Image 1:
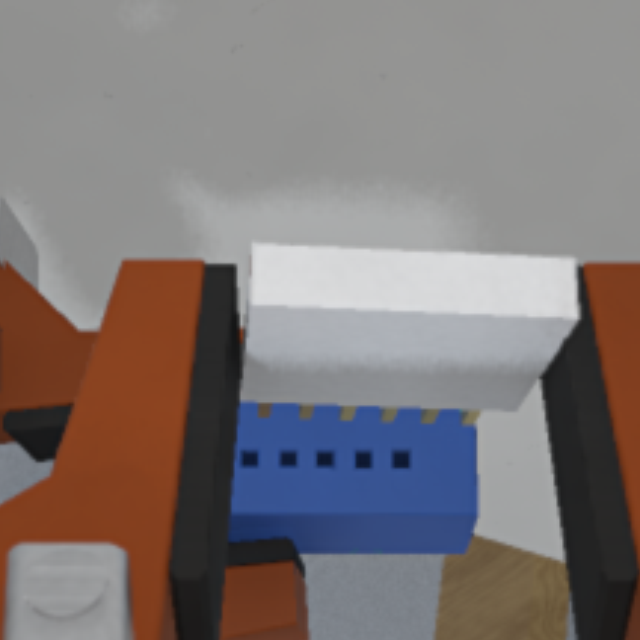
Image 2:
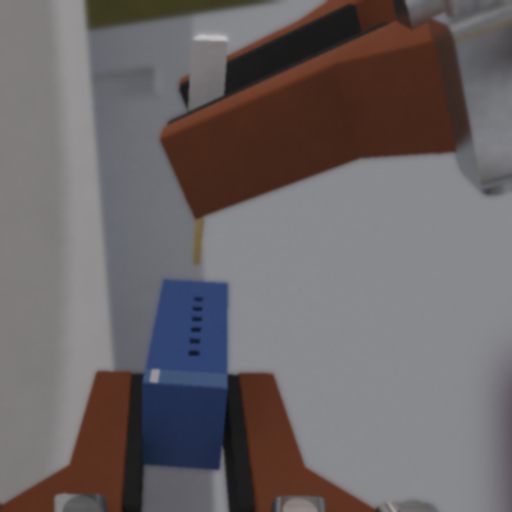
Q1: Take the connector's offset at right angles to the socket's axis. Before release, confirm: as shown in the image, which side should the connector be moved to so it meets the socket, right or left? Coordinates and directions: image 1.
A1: Left
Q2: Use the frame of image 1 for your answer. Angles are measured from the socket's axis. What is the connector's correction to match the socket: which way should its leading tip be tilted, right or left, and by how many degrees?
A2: Right, 6 degrees
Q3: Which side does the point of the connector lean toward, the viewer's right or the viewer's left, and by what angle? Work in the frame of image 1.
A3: The viewer's left, 6°
